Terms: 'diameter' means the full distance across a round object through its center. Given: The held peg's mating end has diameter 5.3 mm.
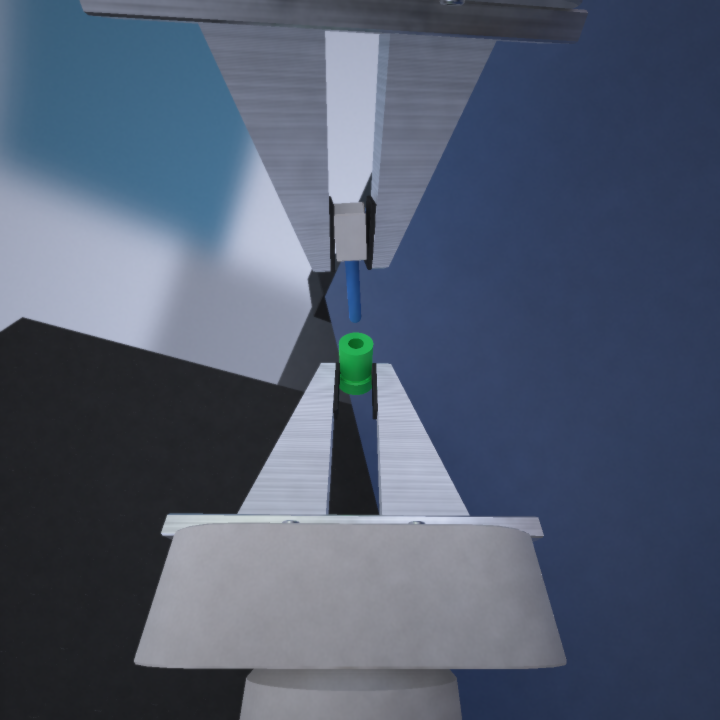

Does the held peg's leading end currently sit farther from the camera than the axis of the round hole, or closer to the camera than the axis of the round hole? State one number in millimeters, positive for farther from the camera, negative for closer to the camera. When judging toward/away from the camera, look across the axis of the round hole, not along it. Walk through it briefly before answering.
Tip at (355, 321), round hole at (356, 343)
Gap along the axis ≈ 3.9 mm
Pushed straight in, it lands at (355, 328)
Its miss has a component of 15.0 px farther from the camera
Scale that way ≈ 1.48 px/mm
Offset = 15.0 / 1.48 = 10.1 mm
Final answer: +10.1
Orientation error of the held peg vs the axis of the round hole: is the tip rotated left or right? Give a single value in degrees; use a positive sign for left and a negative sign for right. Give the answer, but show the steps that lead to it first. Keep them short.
Tip at (355, 321)
30 mm back along its center line: (351, 257)
If it were straight, that would be at (355, 257)
The difference has a component of 4.0 px left
At about 2.68 px/mm, that's 4.0 / 2.68 = 1.5 mm
Its tail end leans asin(1.5 / 30) = 3° that way, so its tip points right
Final answer: -3
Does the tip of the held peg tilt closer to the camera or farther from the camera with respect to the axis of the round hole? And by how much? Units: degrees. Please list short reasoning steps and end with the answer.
Tip at (355, 321)
30 mm back along its center line: (351, 257)
If it were straight, that would be at (355, 257)
The difference has a component of 0.3 px closer to the camera
At about 1.27 px/mm, that's 0.3 / 1.27 = 0.2 mm
Its tail end leans asin(0.2 / 30) = 0° that way
Final answer: 0°
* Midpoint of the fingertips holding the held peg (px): (349, 266)
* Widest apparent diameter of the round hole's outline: 16 px
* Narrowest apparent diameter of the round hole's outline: 10 px
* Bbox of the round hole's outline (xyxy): [348, 338, 363, 348]
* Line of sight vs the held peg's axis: 52°
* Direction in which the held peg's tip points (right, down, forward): [0.04, 0.71, 0.70]
